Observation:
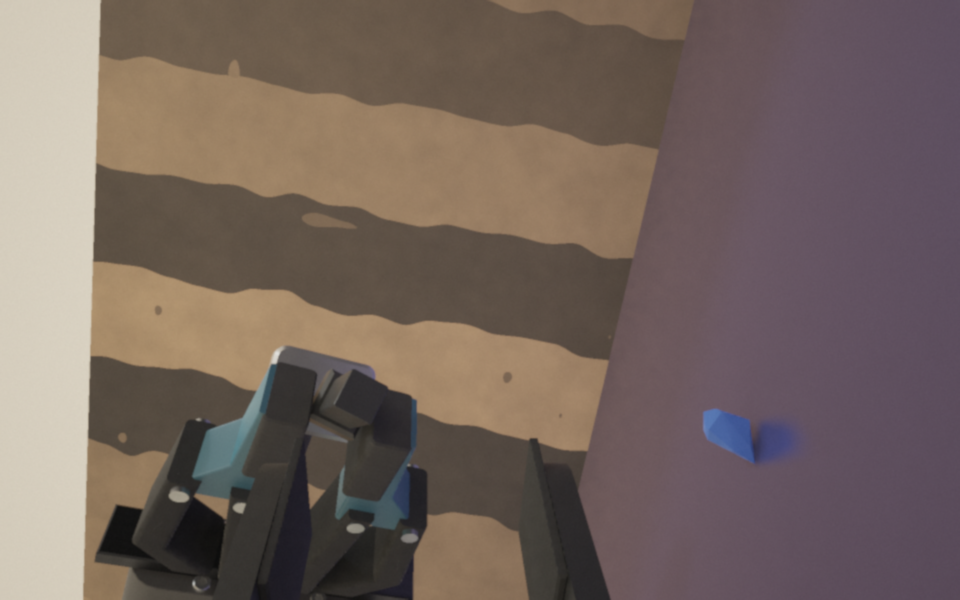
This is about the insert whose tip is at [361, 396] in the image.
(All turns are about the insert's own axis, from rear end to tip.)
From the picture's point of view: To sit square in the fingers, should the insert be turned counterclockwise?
Yes
